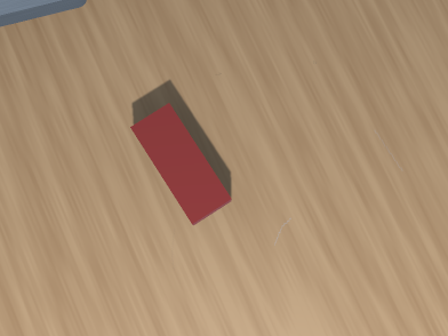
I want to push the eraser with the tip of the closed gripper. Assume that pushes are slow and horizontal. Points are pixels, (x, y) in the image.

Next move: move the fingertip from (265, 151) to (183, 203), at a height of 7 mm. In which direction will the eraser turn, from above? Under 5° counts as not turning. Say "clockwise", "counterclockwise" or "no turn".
clockwise

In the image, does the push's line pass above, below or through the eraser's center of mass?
Below it

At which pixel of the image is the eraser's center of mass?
(181, 164)

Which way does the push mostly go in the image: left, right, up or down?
left
